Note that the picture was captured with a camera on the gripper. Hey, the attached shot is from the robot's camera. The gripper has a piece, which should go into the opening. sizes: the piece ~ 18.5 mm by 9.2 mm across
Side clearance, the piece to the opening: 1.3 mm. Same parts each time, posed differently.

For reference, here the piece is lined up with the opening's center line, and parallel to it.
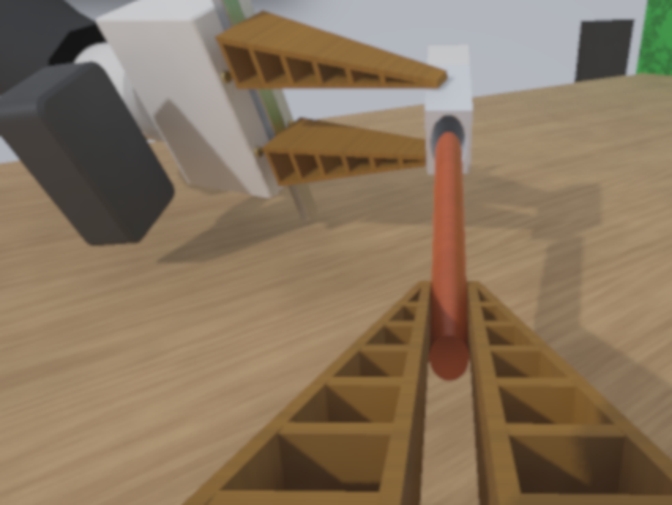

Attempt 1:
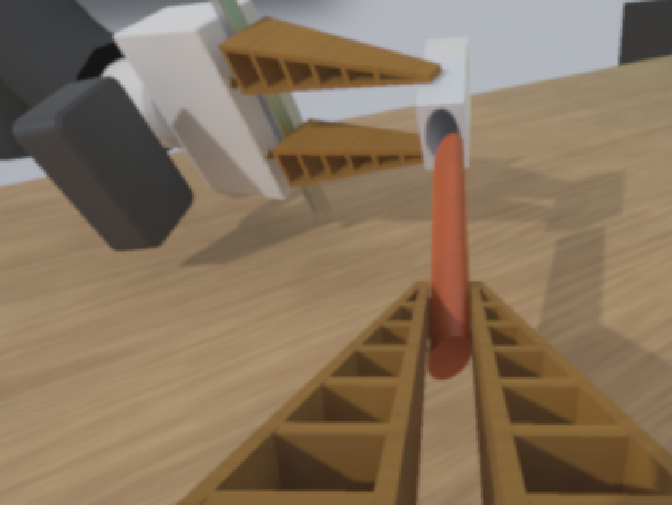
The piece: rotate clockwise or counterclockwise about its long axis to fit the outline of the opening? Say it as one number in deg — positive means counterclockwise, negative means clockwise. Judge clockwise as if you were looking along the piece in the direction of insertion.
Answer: 21
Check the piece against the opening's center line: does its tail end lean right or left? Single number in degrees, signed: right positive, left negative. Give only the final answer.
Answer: 2
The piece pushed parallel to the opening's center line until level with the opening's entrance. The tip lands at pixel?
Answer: (449, 143)
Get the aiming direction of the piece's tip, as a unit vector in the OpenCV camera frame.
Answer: [0.02, -0.74, 0.68]

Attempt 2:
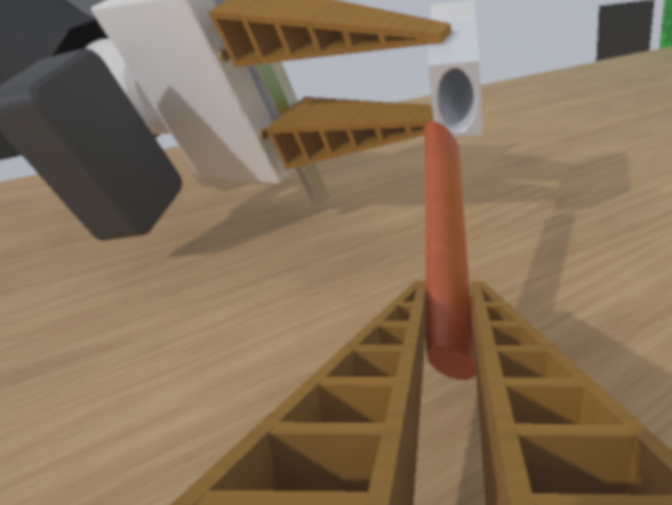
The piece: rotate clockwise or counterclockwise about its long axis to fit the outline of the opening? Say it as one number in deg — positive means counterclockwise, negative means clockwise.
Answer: -21
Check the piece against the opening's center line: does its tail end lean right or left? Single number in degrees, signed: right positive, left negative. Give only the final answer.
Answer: 2
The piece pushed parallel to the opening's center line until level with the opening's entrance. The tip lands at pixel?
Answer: (442, 132)
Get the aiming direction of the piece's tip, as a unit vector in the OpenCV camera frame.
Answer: [-0.02, -0.79, 0.61]

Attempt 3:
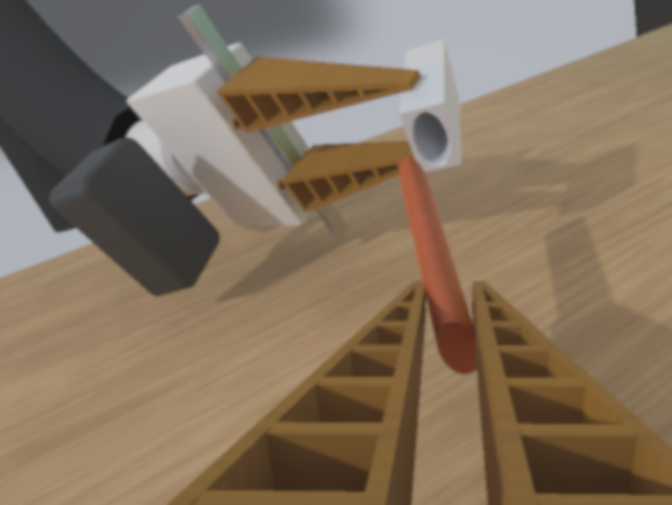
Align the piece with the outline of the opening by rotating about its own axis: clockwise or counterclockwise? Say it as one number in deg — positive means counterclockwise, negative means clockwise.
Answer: -2
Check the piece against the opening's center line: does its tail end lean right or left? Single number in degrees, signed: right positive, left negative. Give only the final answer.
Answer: 9
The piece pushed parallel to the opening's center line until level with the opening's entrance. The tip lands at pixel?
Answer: (415, 159)
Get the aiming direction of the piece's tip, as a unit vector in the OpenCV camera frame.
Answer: [-0.15, -0.62, 0.77]

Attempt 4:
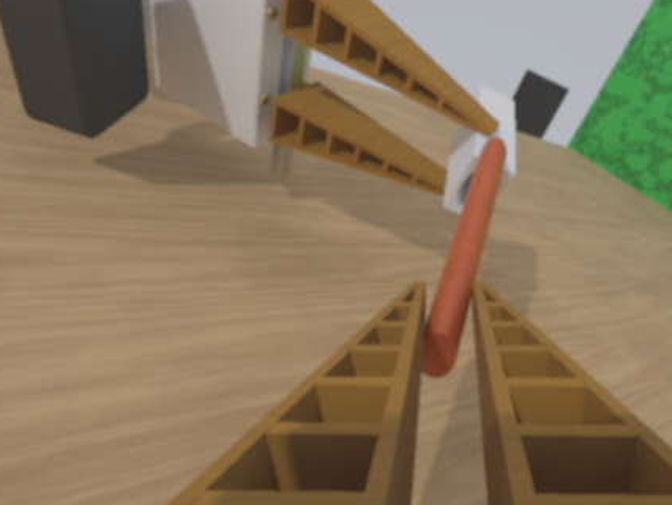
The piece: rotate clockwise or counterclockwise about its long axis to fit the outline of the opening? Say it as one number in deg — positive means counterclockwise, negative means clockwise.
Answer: -16
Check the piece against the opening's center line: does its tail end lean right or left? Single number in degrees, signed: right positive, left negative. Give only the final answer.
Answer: -8
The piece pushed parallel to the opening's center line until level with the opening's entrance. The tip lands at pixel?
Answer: (491, 158)
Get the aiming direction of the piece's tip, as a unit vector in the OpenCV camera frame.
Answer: [0.23, -0.71, 0.66]

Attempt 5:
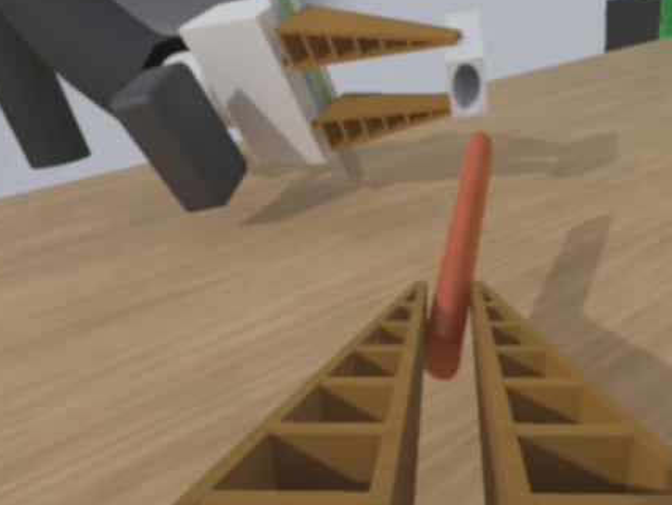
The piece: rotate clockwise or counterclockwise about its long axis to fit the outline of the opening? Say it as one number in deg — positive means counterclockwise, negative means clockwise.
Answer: 7
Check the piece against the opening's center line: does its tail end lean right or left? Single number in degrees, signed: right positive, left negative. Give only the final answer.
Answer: -9
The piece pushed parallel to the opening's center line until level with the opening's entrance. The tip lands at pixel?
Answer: (473, 72)
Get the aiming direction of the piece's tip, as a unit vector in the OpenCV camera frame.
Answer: [0.17, -0.74, 0.65]

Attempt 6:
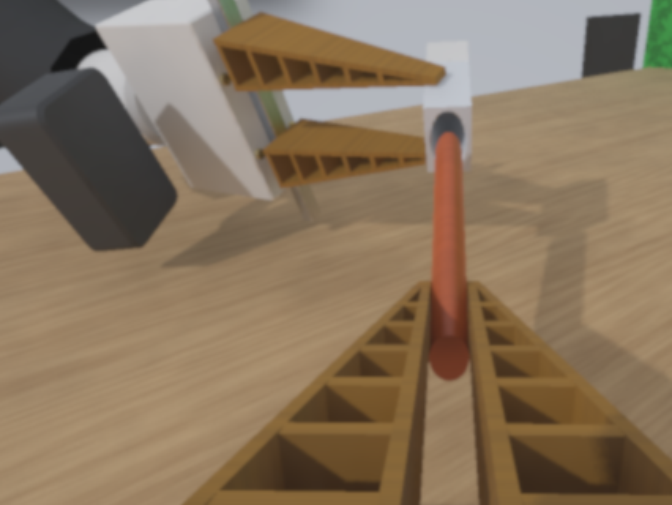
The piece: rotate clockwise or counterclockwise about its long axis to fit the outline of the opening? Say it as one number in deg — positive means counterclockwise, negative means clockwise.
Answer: 2
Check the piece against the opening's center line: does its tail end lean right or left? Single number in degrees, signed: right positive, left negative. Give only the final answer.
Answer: 0
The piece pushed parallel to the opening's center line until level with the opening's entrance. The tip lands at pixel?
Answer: (448, 145)
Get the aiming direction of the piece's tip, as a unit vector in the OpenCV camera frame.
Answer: [0.02, -0.74, 0.68]

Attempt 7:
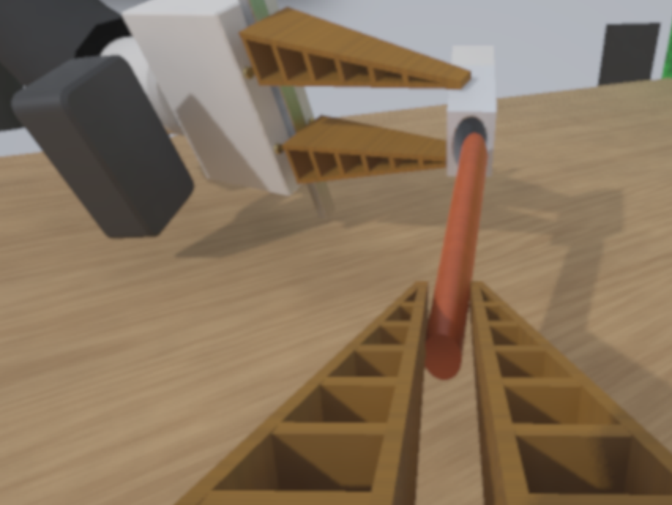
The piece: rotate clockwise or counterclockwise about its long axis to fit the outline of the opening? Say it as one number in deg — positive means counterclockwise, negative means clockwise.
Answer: 0
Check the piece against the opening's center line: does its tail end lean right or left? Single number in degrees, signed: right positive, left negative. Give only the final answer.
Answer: -5
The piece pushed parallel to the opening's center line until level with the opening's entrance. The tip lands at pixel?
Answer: (474, 150)
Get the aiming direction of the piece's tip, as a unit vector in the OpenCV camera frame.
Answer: [0.15, -0.73, 0.67]
